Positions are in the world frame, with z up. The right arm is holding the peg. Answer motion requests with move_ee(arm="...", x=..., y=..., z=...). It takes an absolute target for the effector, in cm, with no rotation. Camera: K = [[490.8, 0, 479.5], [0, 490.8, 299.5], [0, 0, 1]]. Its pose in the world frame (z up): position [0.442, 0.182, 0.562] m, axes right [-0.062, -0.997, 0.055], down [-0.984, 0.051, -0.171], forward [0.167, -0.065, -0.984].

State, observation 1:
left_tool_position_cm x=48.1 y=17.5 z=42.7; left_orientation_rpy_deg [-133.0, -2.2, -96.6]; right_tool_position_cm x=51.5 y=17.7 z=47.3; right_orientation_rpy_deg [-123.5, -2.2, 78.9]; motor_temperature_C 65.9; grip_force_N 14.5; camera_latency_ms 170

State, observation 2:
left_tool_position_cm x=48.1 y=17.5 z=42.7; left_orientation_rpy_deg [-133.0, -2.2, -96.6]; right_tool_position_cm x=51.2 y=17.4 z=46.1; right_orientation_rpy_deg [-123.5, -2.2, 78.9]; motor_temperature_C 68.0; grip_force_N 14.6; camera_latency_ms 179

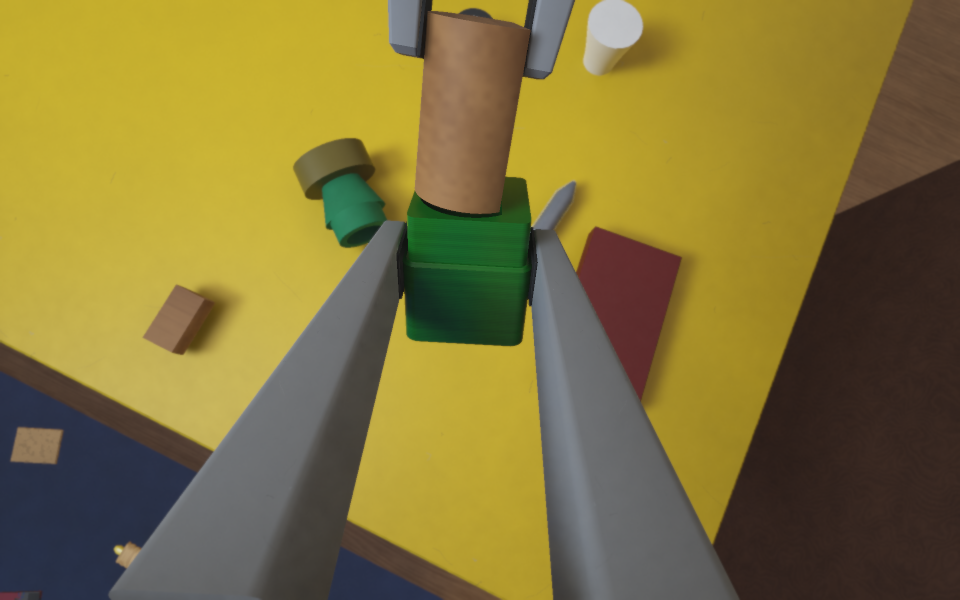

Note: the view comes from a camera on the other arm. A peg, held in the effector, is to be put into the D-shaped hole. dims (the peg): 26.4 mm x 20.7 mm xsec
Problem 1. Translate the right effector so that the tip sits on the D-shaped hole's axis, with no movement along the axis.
move_ee(arm="right", x=51.3, y=17.2, z=46.0)
